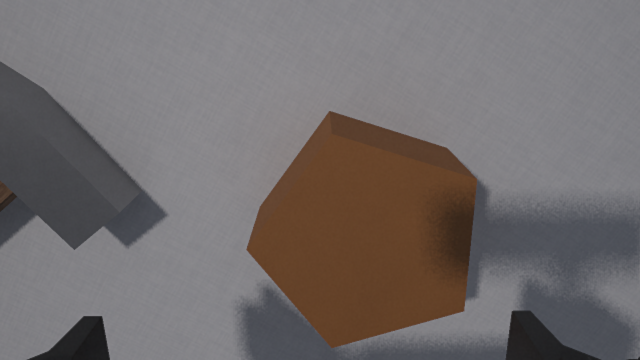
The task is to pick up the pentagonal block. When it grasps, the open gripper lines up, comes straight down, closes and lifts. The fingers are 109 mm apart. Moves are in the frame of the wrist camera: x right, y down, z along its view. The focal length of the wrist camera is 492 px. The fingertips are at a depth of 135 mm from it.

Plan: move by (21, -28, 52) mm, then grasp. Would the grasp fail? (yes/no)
no

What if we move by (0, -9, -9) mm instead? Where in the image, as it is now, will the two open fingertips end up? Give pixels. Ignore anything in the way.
(92, 330) and (521, 324)

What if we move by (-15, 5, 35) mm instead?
(108, 332) and (424, 328)
